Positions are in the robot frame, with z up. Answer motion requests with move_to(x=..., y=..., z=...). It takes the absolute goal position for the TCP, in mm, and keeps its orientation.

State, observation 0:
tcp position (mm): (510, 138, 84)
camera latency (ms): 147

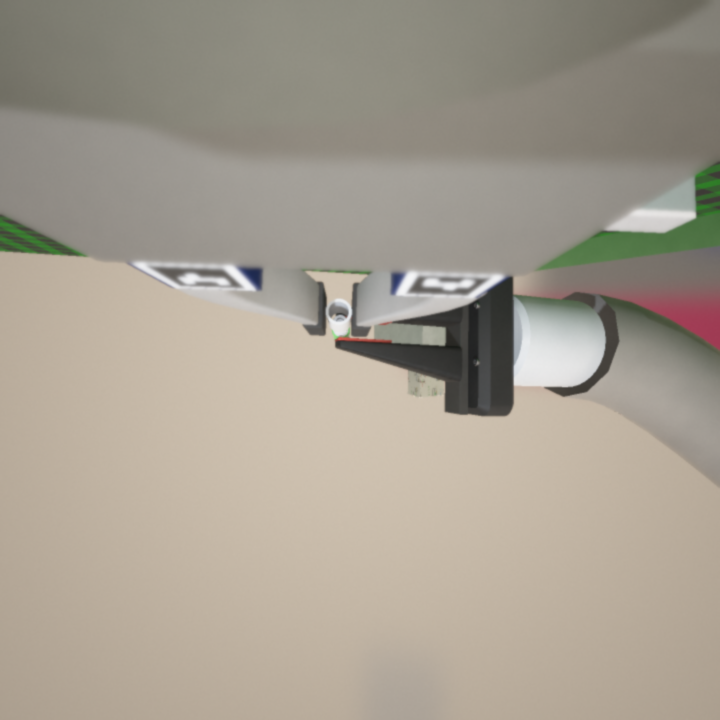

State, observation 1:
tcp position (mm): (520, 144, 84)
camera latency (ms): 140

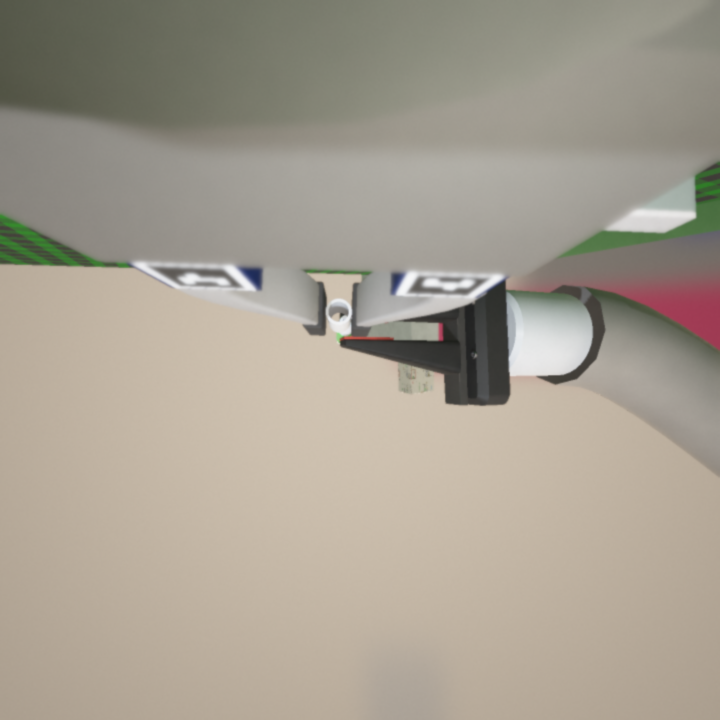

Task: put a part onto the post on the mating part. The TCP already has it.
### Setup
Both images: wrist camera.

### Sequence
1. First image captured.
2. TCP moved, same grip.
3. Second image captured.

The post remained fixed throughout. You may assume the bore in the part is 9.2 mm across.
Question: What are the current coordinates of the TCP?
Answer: (520, 144, 84)
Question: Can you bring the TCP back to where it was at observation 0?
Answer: move_to(x=510, y=138, z=84)
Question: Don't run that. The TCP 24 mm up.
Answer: move_to(x=520, y=144, z=108)
